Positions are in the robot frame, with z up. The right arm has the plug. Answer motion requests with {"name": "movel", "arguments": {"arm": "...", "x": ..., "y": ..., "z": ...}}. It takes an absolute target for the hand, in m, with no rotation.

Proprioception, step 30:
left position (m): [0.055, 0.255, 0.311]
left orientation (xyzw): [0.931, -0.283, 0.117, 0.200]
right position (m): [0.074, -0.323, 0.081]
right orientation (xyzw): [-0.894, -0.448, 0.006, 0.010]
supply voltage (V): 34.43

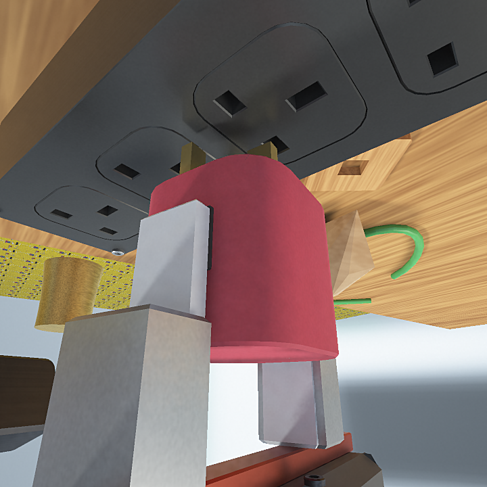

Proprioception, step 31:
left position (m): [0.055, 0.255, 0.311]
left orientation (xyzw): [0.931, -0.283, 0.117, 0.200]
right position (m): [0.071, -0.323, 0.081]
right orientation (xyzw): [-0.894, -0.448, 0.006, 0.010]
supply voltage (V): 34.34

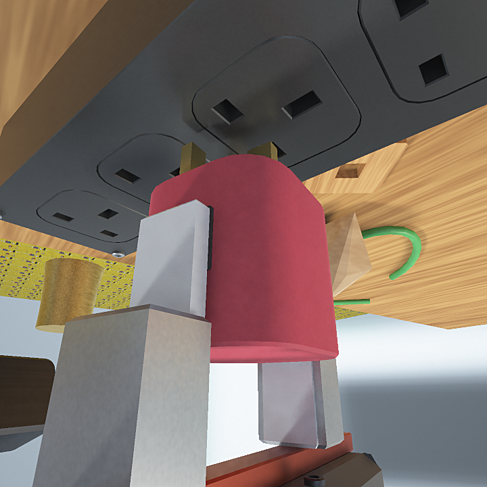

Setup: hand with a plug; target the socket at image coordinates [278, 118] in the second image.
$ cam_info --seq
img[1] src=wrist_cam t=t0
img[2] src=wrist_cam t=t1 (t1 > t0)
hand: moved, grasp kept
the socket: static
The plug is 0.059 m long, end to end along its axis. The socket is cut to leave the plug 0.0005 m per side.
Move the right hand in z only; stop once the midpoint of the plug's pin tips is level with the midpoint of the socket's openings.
{"name": "movel", "arguments": {"arm": "right", "x": 0.071, "y": -0.323, "z": 0.077}}
